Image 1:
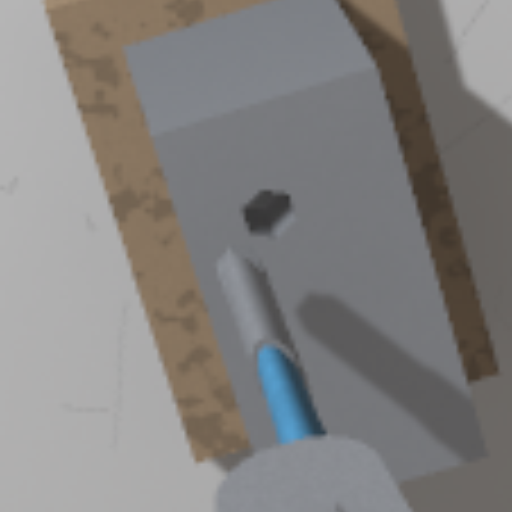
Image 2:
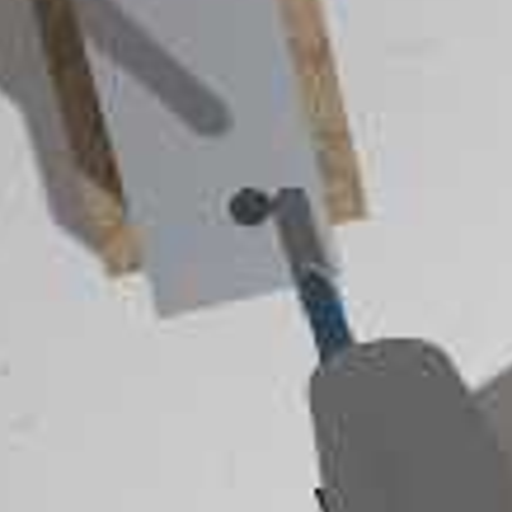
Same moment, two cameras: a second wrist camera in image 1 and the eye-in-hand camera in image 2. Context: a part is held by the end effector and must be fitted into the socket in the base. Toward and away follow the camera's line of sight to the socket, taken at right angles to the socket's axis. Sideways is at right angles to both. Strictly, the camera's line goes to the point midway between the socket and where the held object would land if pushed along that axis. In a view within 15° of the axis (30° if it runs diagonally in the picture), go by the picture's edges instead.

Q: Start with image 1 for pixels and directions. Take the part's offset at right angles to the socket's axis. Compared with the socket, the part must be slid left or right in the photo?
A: Right
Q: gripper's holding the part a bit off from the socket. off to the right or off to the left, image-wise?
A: to the left
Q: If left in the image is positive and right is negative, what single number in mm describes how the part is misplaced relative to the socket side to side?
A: +3.6 mm
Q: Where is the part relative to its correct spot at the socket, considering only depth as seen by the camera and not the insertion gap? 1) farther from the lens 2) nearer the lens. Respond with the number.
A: 1
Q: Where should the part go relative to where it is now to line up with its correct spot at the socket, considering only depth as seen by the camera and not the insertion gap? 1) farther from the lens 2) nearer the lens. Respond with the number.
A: 2
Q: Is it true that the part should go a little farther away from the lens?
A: No
